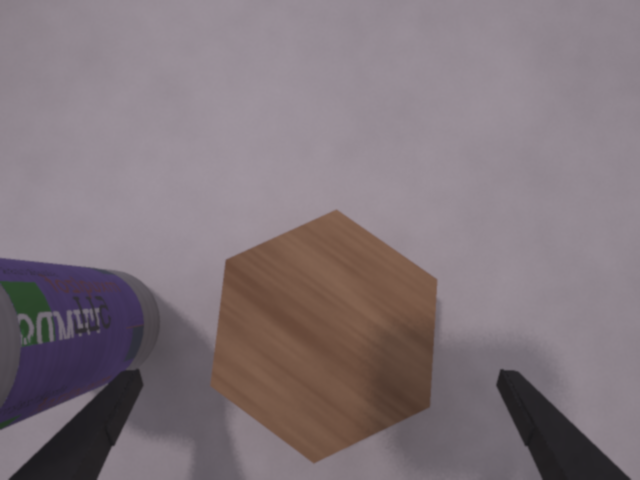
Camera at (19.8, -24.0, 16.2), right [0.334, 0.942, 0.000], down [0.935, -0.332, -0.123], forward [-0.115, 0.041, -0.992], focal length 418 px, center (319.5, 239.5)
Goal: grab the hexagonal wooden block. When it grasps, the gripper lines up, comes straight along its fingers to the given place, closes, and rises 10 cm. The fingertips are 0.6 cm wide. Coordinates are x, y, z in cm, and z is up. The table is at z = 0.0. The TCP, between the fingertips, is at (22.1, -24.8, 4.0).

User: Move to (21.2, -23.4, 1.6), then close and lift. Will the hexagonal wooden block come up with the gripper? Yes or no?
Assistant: Yes
